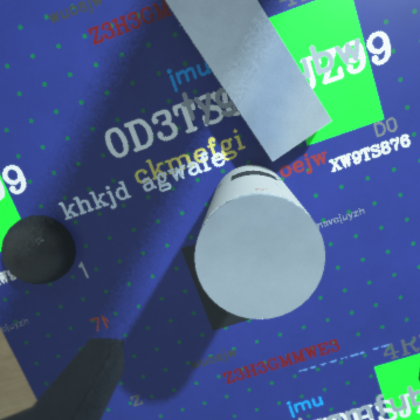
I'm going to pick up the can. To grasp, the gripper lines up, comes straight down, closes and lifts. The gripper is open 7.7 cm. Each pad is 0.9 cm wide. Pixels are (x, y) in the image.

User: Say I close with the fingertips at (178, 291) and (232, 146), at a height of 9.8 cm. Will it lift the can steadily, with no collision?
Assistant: No.
